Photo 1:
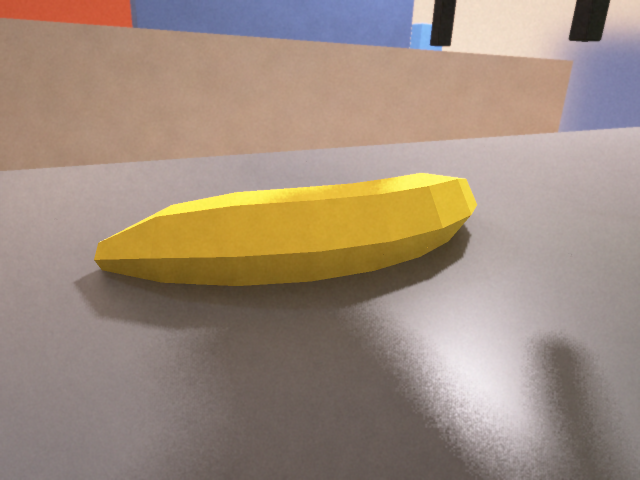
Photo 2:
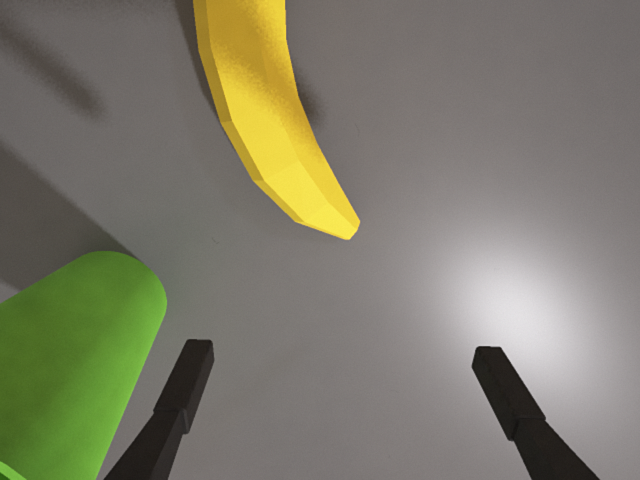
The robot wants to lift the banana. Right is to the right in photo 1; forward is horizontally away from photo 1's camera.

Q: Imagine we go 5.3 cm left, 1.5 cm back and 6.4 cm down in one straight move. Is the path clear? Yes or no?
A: No
